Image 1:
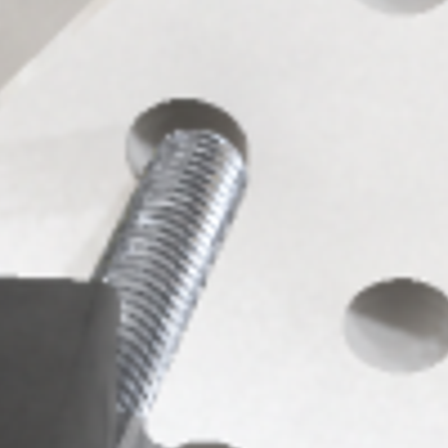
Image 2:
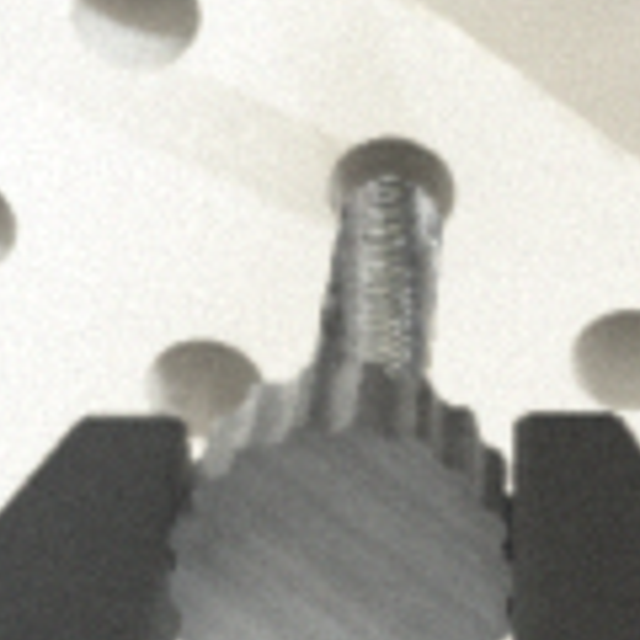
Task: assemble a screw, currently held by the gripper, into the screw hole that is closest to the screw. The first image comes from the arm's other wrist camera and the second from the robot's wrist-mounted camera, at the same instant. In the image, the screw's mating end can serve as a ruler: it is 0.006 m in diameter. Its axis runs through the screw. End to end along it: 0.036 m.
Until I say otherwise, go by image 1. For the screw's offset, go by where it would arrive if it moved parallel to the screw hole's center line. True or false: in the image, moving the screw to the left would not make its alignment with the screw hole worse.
True
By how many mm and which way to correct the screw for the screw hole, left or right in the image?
0.9 mm left
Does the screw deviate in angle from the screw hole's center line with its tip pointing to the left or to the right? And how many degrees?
right, 10°
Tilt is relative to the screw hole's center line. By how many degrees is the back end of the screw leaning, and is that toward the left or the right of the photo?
10°, toward the left.
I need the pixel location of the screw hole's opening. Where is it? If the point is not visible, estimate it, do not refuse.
(187, 152)
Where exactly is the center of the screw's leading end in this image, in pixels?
(200, 170)
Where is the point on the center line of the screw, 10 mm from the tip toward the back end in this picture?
(157, 261)
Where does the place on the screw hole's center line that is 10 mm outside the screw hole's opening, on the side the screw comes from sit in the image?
(174, 245)
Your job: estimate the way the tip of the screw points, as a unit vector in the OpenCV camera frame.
[0.17, -0.57, 0.80]
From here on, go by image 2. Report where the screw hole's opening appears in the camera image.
(391, 192)
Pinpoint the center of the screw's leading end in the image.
(390, 224)
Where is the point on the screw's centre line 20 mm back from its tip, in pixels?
(367, 393)
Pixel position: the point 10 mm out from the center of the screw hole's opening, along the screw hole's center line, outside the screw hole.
(382, 294)
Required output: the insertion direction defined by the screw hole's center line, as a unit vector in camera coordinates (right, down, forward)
[0.03, -0.39, 0.92]
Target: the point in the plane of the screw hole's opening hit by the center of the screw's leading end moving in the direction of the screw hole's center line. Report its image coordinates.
(392, 205)
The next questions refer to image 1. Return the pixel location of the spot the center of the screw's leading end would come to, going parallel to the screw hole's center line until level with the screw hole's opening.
(202, 153)
